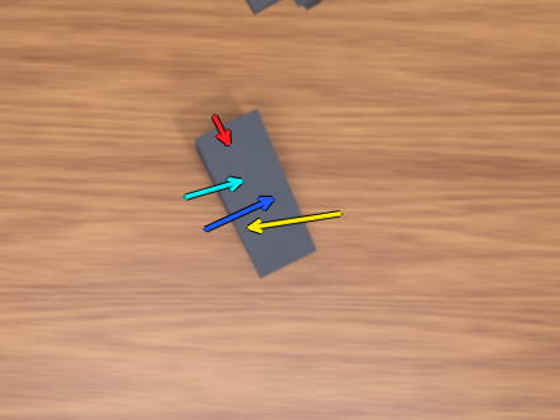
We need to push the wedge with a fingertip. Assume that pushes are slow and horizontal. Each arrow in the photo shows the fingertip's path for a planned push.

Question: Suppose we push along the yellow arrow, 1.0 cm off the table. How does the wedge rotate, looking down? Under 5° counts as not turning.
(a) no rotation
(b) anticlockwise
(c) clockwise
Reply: c
